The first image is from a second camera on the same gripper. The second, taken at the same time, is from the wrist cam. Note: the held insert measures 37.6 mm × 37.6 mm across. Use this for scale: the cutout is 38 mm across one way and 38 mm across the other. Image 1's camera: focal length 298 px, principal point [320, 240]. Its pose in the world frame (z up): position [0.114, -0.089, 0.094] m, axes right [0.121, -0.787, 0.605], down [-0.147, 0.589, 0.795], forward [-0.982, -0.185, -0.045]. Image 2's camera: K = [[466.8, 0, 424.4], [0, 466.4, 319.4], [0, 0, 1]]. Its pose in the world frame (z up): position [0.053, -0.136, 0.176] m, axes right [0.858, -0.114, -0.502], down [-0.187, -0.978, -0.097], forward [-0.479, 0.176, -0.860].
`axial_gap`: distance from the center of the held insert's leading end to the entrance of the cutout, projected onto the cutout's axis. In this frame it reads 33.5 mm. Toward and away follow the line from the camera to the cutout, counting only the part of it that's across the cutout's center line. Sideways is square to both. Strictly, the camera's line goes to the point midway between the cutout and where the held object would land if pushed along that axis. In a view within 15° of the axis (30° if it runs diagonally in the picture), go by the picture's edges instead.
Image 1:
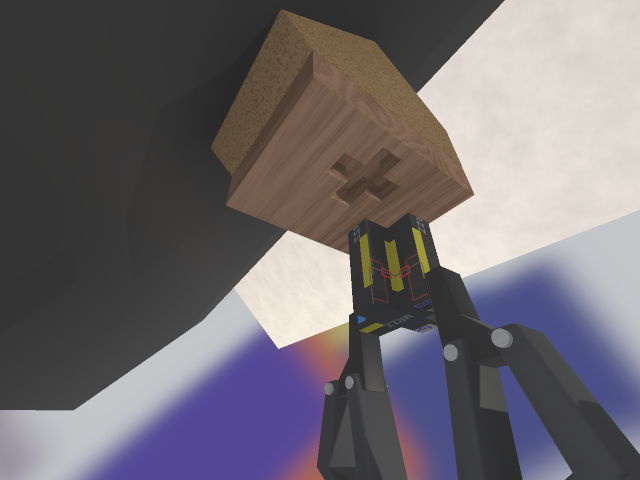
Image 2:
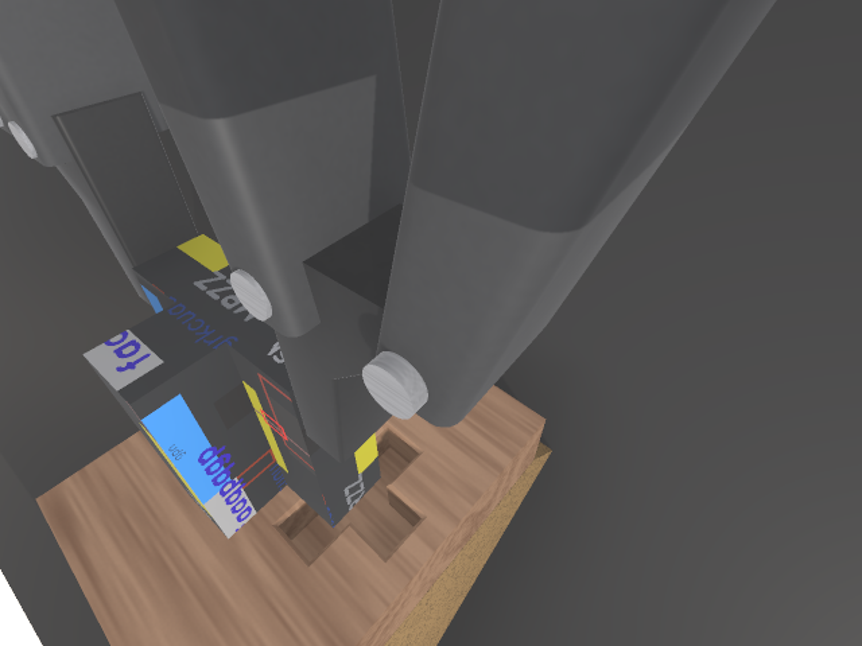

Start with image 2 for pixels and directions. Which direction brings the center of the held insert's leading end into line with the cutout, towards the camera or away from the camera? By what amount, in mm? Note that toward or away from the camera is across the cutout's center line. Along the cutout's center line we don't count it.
away, 3 mm
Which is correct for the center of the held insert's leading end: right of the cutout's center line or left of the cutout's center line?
left
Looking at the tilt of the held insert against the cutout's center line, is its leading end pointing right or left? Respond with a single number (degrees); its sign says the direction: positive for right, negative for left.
-1
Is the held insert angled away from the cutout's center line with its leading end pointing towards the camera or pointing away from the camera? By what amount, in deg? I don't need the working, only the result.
towards, 1°
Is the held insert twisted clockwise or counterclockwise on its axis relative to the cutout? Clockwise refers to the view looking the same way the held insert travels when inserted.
counterclockwise
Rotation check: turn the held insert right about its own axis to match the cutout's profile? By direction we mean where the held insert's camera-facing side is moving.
no
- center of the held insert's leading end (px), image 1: [387, 239]
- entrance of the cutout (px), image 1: [364, 180]
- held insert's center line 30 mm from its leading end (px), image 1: [397, 298]
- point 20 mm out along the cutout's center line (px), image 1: [369, 209]
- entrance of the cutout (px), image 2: [352, 486]
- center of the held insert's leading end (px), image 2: [291, 444]
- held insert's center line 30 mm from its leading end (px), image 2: [253, 341]
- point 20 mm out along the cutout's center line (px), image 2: [341, 446]
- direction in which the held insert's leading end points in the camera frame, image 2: [0.00, 0.72, 0.69]
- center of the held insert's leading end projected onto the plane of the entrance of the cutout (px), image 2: [320, 513]
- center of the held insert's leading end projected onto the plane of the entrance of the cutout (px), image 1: [378, 188]
